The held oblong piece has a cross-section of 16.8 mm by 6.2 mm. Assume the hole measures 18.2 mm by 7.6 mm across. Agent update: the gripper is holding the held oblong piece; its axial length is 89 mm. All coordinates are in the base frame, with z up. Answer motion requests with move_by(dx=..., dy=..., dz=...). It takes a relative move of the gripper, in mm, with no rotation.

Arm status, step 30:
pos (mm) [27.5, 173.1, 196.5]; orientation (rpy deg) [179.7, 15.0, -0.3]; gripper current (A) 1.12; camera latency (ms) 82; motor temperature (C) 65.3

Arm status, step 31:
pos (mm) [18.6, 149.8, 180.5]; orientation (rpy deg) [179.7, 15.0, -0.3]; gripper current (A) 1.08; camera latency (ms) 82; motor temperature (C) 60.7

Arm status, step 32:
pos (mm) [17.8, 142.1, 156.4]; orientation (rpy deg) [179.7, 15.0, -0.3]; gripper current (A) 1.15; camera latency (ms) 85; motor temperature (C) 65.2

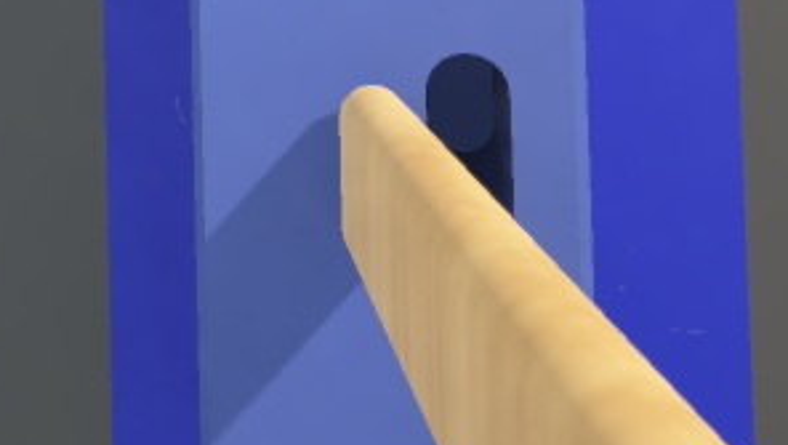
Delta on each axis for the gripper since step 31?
[-0.8, -7.7, -24.1]
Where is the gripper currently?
[17.8, 142.1, 156.4]
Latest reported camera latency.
85 ms
